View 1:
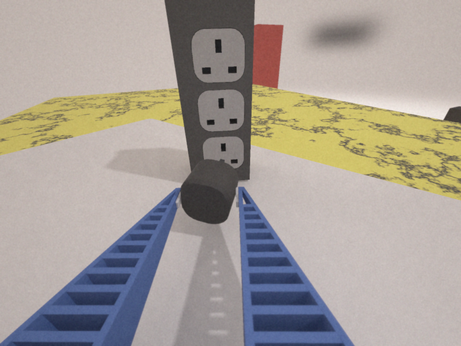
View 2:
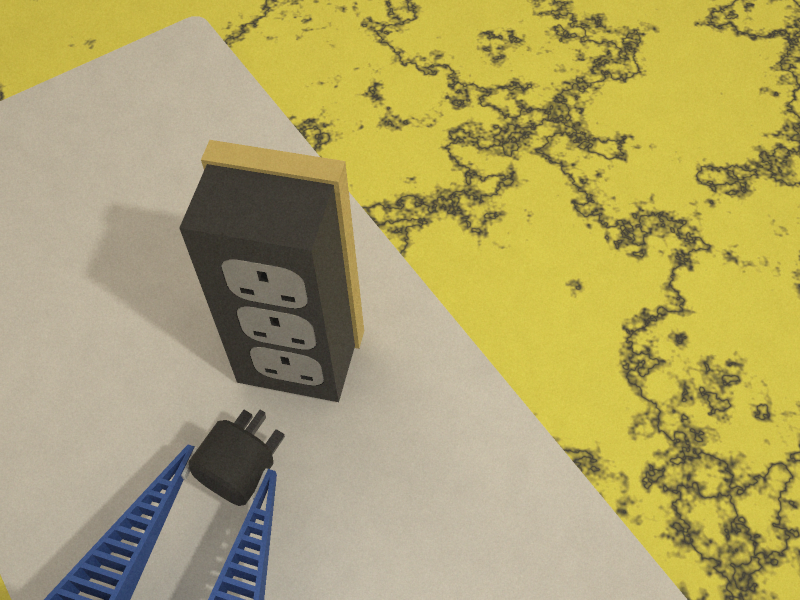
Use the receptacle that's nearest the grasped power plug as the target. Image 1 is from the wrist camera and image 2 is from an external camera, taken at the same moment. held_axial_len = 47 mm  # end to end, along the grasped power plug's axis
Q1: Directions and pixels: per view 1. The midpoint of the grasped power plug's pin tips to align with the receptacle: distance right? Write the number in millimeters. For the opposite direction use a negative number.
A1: 4
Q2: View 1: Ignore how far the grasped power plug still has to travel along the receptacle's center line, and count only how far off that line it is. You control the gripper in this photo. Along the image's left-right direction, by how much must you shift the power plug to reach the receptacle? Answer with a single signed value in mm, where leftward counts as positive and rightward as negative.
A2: -4 mm
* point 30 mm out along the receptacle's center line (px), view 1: (225, 167)
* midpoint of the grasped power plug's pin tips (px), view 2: (263, 417)
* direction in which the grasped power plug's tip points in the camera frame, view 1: [0.23, -0.54, 0.81]
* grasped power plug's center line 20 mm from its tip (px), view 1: (215, 182)
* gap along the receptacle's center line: 34 mm
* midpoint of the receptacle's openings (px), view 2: (286, 367)
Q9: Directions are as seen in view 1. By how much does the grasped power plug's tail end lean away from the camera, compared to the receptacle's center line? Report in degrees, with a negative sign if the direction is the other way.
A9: 2
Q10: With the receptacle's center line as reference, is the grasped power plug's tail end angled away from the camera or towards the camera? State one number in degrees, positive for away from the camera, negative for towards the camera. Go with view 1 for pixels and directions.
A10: 2
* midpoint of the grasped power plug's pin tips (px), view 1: (221, 169)
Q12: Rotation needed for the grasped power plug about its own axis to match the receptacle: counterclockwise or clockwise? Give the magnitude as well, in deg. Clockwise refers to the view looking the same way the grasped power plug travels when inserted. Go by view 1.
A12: 8 degrees counterclockwise
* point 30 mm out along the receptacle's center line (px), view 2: (271, 412)
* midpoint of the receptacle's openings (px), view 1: (223, 154)
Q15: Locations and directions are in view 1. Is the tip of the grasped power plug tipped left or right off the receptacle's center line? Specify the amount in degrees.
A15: 18 degrees right
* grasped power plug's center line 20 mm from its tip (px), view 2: (243, 446)
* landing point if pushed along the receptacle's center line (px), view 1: (220, 154)
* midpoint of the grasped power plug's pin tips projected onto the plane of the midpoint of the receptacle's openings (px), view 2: (280, 365)
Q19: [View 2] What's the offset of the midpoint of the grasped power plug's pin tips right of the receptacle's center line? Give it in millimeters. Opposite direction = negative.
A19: -4
